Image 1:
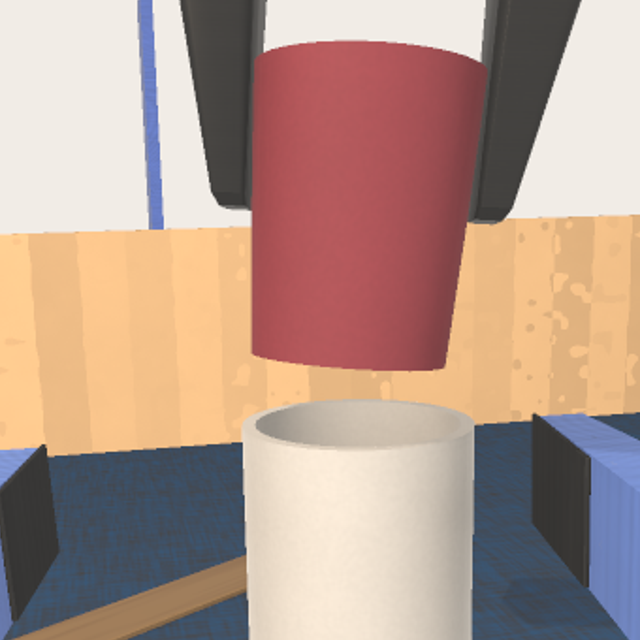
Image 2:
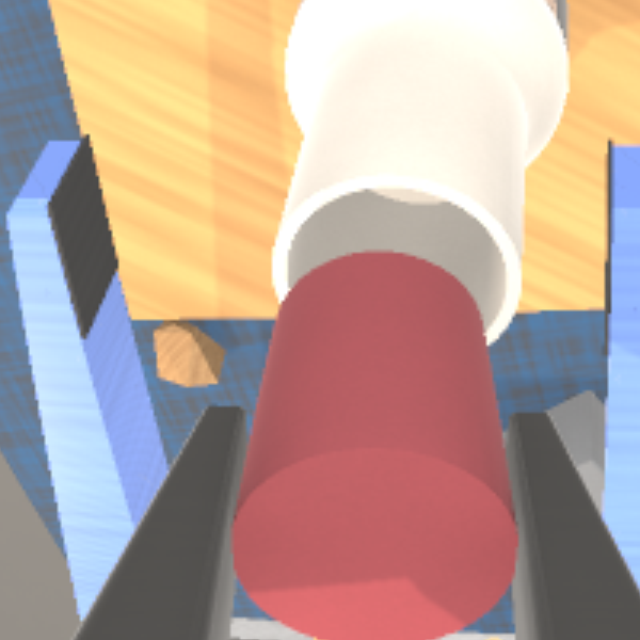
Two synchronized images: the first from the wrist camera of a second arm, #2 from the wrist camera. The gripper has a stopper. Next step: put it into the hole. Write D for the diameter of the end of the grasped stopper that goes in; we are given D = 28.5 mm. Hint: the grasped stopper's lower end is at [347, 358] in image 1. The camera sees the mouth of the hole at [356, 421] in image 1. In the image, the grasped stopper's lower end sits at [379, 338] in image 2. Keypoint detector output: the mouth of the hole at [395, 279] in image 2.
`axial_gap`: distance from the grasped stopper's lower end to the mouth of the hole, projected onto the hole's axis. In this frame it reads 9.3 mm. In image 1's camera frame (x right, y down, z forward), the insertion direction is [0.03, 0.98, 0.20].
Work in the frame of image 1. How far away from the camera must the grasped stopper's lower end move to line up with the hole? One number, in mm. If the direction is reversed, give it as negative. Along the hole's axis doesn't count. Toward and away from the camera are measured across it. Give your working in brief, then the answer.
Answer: Image 1: leading end at [347, 358], hole at [356, 421]
Image 2: leading end at [379, 338], hole at [395, 279]
Let g be the gap along the axis, d the offset away from image 1's camera, and s the offset to the right in image 1
s ≈ -1.2 mm
In image 1 it looks 8.6 mm out along the axis: 0.98 g + 0.22 d = 8.6
In image 2 it looks 7.6 mm out along the axis: 0.62 g - 0.78 d - 0.08 s = 7.6
Solving: g = 9.3 mm, d = -2.2 mm
=> 2.2

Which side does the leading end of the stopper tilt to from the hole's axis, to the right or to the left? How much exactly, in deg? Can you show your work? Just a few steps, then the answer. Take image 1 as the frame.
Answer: Leading end at [347, 358]
30 mm back along its center line: [364, 131]
If it were straight, that would be at [344, 129]
The difference has a component of 20.1 px to the right
At about 7.7 px/mm, that's 20.1 / 7.7 = 2.6 mm
Its tail end leans asin(2.6 / 30) = 5° that way, so its leading end points to the left
=> left, 5°

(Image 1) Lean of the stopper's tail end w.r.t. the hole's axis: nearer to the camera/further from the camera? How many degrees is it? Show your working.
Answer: If it were straight, the stopper would be seen about 81° from end-on
It's seen about 85° from end-on
Its tail end leans 85 - 81 = 4° further from the camera, so its leading end points nearer to the camera
=> further, 4°

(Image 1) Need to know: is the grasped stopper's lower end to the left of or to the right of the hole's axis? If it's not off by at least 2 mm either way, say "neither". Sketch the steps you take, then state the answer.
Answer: Leading end at [347, 358], hole at [356, 421]
Gap along the axis ≈ 9.3 mm
Pushed straight in, it lands at [348, 425]
Its miss has a component of 8.8 px to the left
Scale that way ≈ 7.2 px/mm
Offset = 8.8 / 7.2 = 1.2 mm
=> neither
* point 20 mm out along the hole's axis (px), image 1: [355, 278]
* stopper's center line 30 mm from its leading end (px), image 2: [375, 504]
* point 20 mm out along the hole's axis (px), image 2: [380, 382]
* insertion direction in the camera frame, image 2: [0.09, -0.55, 0.83]
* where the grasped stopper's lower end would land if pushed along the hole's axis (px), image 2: [386, 292]

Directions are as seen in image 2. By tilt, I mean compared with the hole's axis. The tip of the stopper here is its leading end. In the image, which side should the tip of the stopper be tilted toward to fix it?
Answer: Right

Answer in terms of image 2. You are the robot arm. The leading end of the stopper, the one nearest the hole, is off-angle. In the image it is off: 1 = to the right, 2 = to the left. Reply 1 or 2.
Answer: 2
